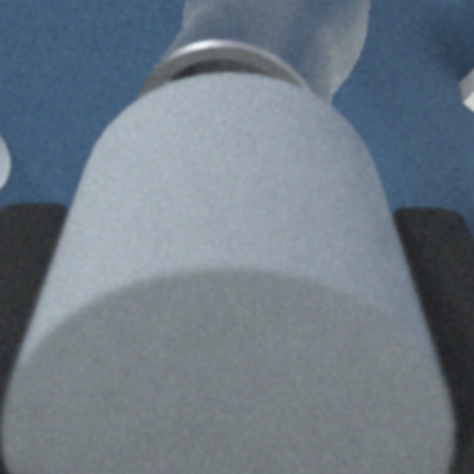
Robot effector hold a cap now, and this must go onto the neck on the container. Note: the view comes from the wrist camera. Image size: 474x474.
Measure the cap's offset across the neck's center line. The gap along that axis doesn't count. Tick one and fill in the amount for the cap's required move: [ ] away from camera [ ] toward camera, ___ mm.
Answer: Away from camera, 1.0 mm

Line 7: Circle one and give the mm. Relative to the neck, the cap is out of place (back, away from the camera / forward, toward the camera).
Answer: Forward, toward the camera, 1.0 mm

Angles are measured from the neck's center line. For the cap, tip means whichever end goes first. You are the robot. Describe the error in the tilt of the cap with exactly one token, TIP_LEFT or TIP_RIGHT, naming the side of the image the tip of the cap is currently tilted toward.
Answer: TIP_LEFT

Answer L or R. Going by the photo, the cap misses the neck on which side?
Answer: R

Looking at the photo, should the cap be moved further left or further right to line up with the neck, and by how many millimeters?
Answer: Further left, 2.9 mm
